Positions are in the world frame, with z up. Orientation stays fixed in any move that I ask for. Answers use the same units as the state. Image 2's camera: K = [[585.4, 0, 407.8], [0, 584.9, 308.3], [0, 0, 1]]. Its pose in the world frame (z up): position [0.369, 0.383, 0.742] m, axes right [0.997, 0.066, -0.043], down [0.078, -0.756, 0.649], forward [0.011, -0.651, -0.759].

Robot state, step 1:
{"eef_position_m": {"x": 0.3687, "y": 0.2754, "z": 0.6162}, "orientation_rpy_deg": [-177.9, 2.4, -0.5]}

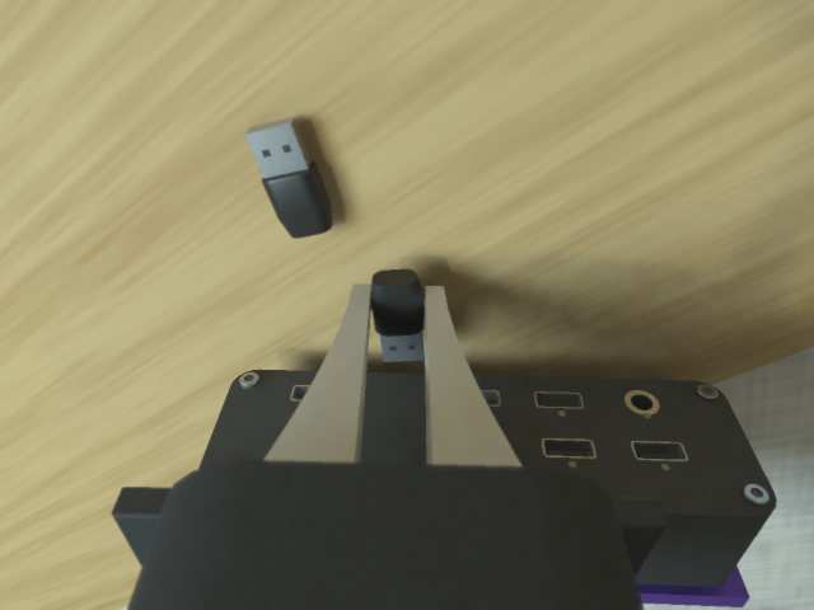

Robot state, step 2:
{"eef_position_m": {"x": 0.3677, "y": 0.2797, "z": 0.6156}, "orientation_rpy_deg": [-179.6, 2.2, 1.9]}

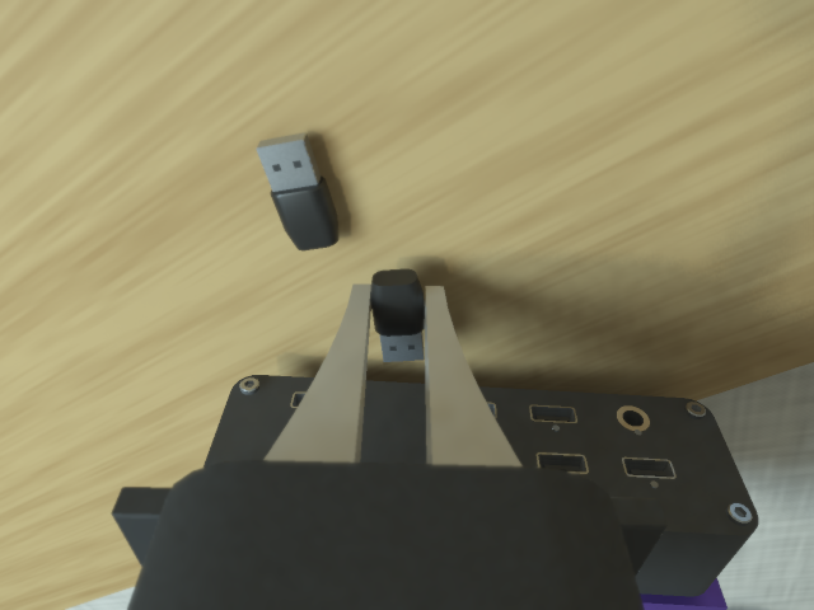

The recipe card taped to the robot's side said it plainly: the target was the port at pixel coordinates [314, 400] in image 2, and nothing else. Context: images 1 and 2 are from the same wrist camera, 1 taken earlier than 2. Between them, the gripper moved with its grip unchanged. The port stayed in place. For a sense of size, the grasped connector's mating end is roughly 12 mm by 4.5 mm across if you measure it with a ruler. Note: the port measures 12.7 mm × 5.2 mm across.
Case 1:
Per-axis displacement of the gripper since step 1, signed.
{"x": -0.0010, "y": 0.0043, "z": -0.0006}
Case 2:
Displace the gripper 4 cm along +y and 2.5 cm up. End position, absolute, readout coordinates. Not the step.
{"x": 0.3677, "y": 0.3197, "z": 0.6406}
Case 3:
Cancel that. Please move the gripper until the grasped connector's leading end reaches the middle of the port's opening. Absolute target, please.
{"x": 0.3422, "y": 0.2668, "z": 0.6244}
